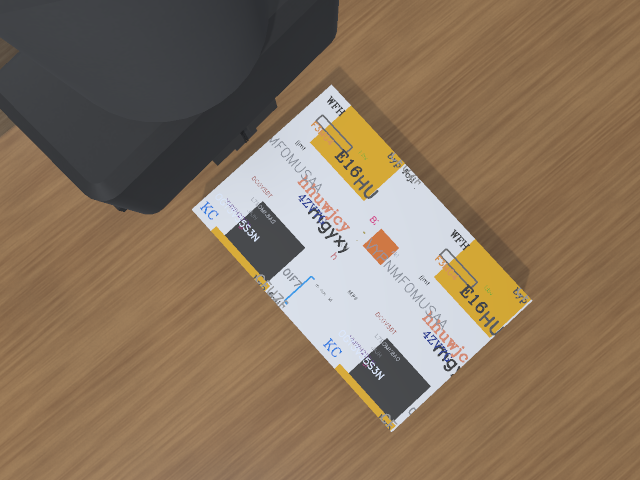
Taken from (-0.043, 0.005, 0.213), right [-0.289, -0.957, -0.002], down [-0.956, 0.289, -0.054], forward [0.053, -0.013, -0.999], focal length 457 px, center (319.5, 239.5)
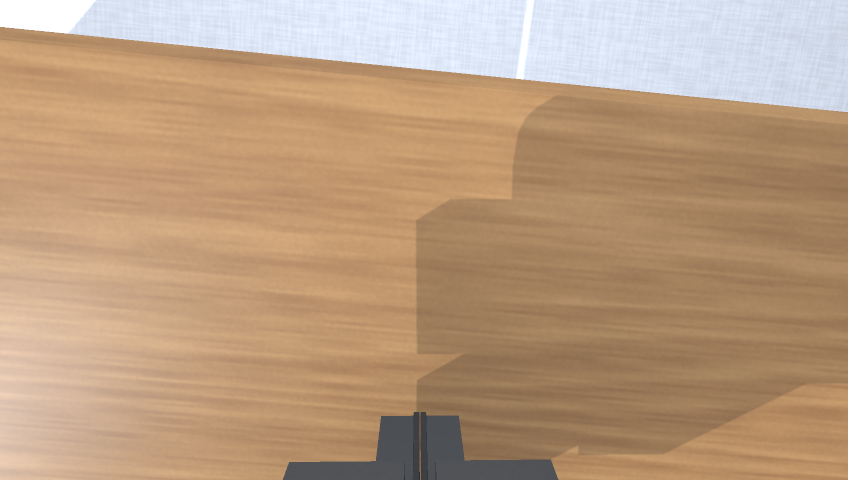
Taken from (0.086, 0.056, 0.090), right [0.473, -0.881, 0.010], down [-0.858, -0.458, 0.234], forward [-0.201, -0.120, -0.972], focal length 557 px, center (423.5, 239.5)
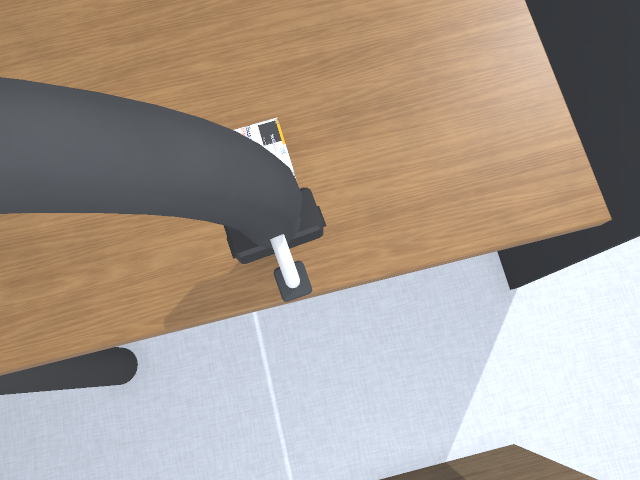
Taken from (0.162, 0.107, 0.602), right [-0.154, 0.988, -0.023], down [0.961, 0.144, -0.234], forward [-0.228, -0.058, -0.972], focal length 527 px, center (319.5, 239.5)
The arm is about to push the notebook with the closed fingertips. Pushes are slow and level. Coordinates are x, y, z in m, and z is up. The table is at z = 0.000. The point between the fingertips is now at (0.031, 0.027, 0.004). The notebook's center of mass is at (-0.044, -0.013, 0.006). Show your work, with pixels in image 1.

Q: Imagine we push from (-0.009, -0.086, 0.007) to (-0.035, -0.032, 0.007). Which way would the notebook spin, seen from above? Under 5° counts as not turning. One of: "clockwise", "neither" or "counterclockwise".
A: Center of mass: (359, 255)
Path: (490, 135) to (393, 223)
The line of the push goes through the center of mass.
That leaves almost no lever to turn it.
Answer: neither
